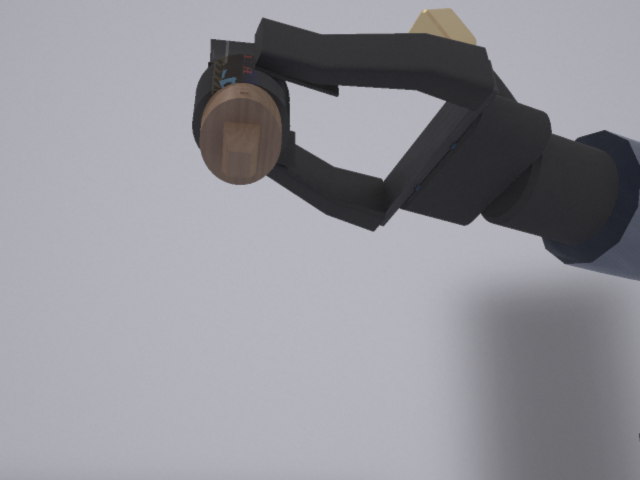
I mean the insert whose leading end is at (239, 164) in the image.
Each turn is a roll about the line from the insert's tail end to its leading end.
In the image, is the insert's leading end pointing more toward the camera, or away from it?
Toward
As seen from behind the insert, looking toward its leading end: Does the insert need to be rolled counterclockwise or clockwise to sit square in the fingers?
Counterclockwise
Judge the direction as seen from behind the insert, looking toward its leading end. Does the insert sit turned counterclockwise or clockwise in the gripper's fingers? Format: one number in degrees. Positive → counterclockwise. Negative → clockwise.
-15
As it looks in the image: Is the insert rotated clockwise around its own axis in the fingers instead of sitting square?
No
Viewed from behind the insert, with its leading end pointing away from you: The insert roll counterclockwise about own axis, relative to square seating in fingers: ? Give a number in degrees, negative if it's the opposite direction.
-15
